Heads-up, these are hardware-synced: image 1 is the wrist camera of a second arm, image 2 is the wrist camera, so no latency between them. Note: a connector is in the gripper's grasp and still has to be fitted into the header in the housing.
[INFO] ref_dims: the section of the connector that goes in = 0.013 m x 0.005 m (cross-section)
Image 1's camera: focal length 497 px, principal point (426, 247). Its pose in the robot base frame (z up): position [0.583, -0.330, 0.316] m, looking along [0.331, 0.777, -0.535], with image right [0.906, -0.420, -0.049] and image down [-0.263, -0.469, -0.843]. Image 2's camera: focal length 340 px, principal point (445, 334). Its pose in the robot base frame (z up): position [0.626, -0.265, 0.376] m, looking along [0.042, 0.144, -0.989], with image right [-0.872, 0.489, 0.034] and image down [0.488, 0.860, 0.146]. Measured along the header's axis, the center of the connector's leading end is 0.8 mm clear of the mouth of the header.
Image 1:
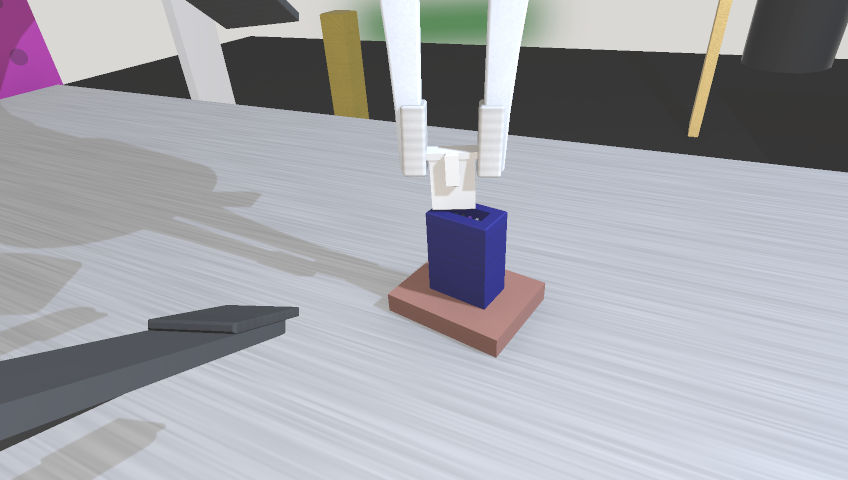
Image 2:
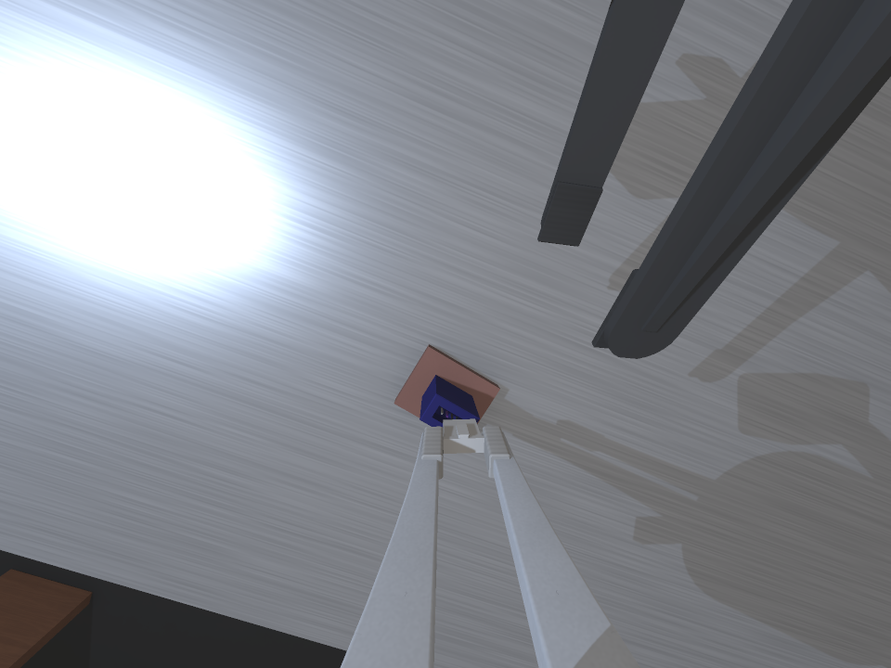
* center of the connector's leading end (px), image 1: (454, 206)
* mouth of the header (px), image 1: (466, 211)
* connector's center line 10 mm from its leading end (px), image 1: (452, 176)
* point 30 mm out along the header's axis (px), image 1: (465, 113)
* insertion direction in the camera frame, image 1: [0.05, 0.84, 0.54]
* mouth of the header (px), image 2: (450, 419)
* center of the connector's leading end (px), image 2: (459, 425)
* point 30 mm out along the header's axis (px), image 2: (454, 456)
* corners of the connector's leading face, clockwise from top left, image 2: (443, 419), (475, 418), (475, 430), (443, 431)
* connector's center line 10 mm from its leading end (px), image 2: (461, 435)
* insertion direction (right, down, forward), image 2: [-0.03, -0.15, 0.99]
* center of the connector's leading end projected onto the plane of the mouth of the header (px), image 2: (458, 424)
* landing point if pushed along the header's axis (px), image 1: (454, 208)
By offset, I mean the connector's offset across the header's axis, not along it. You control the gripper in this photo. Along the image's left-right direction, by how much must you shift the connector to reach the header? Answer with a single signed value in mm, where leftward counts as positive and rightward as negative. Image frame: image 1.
-3.6 mm
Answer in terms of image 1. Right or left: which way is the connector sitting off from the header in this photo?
left
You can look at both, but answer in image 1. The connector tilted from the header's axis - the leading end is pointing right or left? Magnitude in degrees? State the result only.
1 degree right
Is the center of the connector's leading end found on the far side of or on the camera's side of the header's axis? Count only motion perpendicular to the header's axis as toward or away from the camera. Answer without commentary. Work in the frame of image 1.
far side
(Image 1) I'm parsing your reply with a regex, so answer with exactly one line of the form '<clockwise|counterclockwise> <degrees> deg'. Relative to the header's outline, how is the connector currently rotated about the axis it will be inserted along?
counterclockwise 32 deg
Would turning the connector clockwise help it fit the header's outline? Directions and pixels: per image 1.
Yes.
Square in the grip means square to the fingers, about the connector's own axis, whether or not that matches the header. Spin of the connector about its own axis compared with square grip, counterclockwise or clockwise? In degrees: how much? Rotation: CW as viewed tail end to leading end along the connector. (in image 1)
0 degrees
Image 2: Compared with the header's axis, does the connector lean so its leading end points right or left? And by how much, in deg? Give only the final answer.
1 degree left
